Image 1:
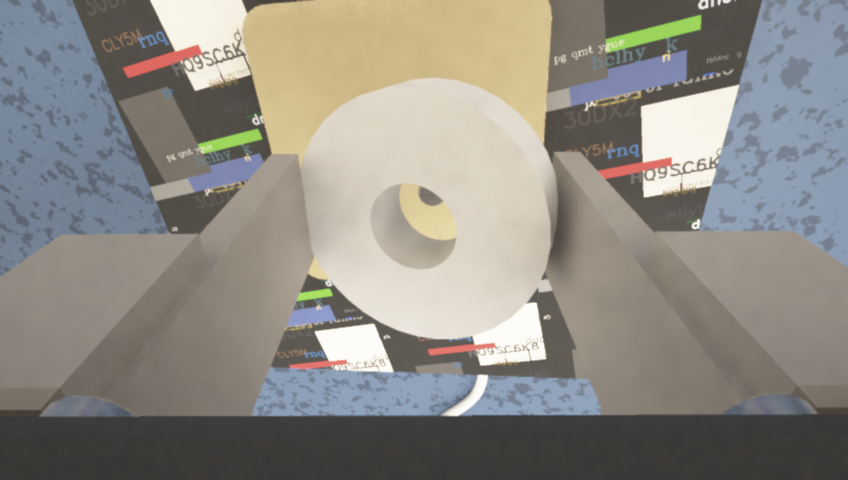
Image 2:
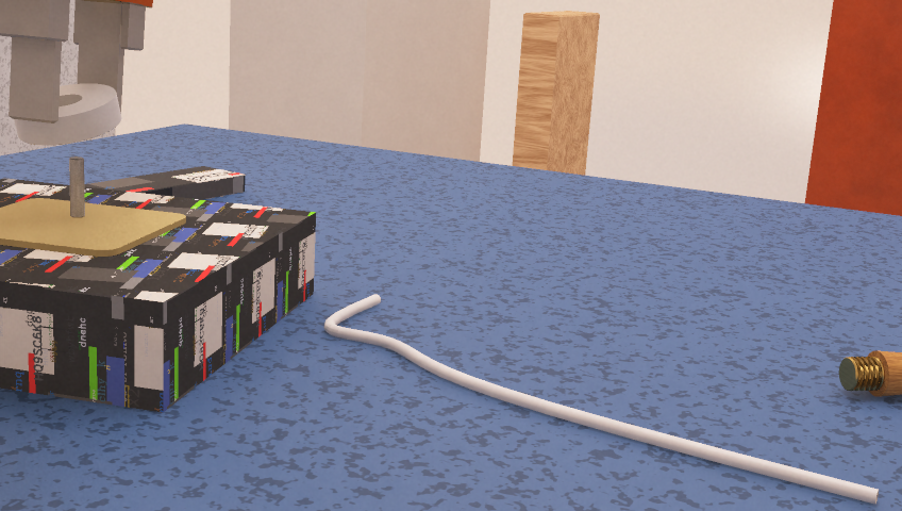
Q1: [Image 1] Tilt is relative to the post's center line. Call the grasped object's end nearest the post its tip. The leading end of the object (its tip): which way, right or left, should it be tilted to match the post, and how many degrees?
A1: Left, 15.1°
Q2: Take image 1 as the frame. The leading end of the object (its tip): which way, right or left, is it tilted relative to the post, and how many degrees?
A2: Right, 15.1°
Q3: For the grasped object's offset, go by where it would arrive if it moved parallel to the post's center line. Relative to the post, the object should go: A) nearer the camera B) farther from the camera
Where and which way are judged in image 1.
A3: B
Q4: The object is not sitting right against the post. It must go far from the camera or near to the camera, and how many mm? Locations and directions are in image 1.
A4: Far from the camera, by 5.1 mm.
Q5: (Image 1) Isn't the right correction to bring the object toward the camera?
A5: No
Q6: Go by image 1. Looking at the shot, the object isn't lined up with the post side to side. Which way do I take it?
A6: Left
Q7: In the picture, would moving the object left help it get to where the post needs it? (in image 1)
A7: Yes
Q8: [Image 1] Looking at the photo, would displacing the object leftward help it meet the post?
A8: Yes
